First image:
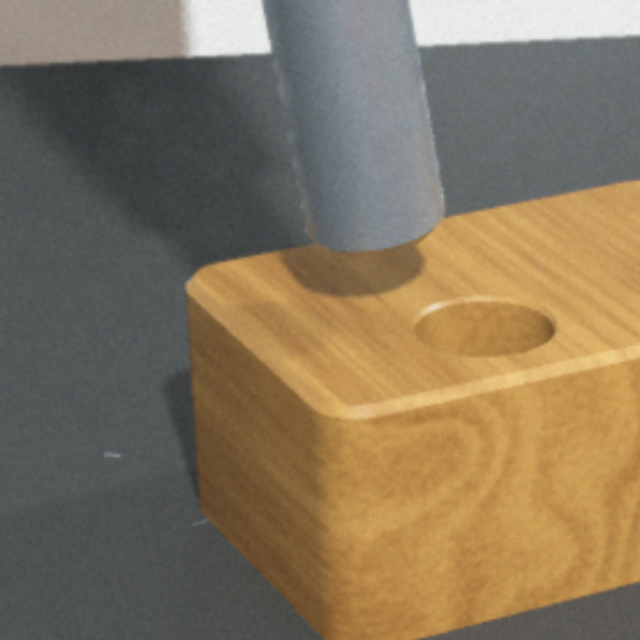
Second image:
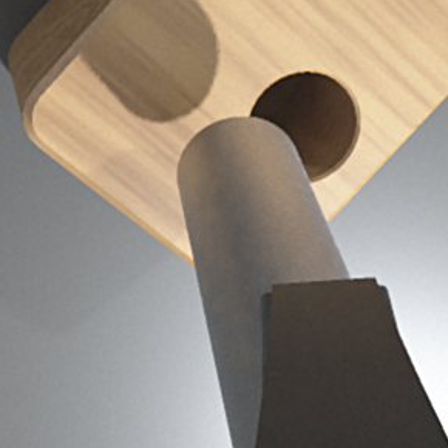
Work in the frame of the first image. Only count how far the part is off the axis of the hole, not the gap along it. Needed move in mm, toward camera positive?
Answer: 4 mm
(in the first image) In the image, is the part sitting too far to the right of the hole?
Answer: No
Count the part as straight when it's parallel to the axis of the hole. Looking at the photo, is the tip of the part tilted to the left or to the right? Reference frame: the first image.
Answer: To the right.
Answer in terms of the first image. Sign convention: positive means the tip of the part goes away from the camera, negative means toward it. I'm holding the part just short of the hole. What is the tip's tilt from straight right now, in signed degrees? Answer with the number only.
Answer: 3.4
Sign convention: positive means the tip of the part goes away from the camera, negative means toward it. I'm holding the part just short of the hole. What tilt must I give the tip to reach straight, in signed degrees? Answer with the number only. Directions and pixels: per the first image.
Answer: -3.4
